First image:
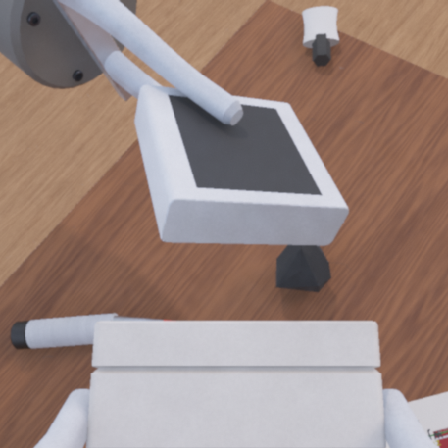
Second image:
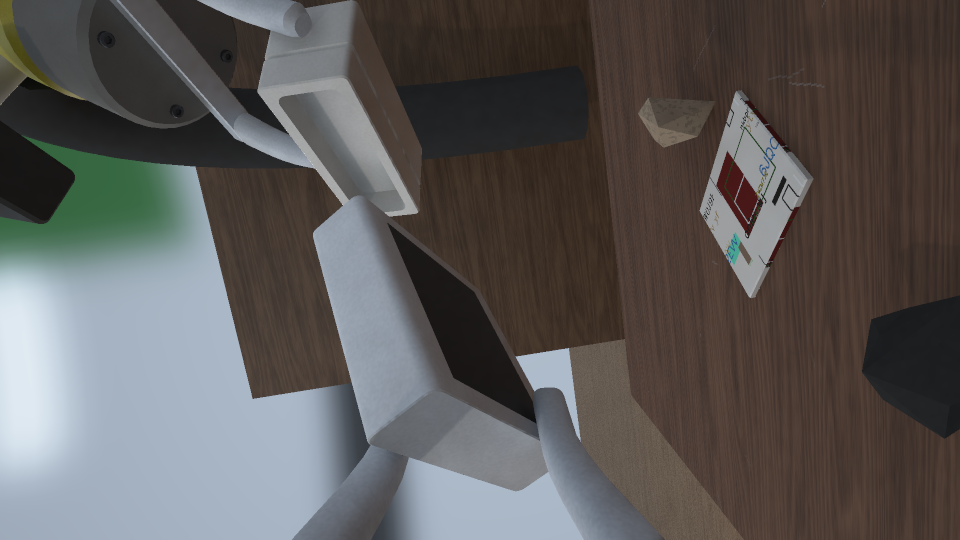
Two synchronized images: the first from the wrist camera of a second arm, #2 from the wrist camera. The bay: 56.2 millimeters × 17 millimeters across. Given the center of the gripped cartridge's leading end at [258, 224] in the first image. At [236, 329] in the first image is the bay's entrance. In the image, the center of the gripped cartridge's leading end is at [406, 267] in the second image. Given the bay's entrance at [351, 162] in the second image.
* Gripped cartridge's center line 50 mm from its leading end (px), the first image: [219, 125]
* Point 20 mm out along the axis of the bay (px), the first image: [236, 250]
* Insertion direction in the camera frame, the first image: [0.00, 0.96, -0.27]
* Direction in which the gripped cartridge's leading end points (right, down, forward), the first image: [0.25, 0.74, -0.63]
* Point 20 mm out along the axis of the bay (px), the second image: [344, 221]
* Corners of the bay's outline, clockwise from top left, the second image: [274, 97], [339, 88], [407, 209], [359, 215]
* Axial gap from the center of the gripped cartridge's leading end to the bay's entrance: 32.6 mm
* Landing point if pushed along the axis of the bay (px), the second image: [411, 168]
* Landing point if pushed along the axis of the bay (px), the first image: [260, 338]

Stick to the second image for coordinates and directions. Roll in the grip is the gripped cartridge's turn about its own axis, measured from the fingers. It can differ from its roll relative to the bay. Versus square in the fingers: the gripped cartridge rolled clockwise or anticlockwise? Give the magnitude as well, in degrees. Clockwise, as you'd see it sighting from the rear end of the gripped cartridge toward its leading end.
Anticlockwise, 34°

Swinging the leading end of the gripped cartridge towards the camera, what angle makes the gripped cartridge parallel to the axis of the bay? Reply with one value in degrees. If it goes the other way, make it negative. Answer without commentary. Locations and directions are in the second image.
24

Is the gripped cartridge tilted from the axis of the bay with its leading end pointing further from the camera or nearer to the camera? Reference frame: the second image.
Further

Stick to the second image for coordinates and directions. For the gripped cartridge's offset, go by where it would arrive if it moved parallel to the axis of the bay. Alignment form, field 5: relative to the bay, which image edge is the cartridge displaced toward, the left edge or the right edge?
Right edge

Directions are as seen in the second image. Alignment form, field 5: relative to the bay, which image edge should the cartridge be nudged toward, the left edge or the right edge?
Left edge

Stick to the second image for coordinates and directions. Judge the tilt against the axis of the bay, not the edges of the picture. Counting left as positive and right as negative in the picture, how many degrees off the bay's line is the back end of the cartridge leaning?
-16°

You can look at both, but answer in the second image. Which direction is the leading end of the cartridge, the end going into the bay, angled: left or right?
left

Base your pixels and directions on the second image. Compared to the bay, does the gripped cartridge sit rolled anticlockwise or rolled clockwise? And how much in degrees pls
Anticlockwise, 20°

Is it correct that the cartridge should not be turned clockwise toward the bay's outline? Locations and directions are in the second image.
No

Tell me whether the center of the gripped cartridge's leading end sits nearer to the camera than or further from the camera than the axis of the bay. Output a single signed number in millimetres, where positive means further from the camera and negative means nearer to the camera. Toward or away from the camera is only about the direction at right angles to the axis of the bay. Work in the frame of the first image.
16.5

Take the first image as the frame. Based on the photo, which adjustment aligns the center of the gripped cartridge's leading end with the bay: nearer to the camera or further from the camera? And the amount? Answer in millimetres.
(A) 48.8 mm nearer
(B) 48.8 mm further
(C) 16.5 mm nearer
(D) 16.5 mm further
C

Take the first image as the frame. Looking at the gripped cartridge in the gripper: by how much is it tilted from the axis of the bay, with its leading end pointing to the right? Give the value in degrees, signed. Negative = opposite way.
15

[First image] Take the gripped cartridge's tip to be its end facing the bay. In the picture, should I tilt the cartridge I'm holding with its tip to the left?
Yes
